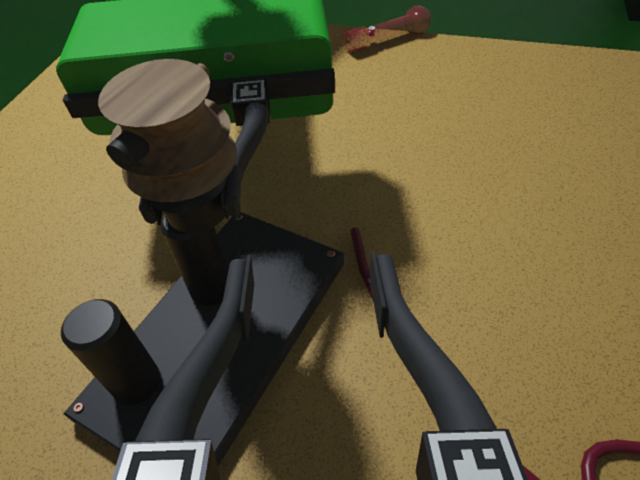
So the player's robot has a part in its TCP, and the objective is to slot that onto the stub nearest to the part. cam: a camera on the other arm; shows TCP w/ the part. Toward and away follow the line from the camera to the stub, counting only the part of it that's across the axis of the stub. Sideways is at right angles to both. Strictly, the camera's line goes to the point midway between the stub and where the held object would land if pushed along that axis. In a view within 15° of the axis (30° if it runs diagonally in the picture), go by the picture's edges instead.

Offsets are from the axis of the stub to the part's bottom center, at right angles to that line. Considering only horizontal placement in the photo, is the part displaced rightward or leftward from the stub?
It's displaced rightward.
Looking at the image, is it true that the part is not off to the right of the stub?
No
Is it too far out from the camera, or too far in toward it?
Too far in toward the camera, 5.7 mm.
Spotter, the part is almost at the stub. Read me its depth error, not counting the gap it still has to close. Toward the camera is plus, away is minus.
+5.7 mm
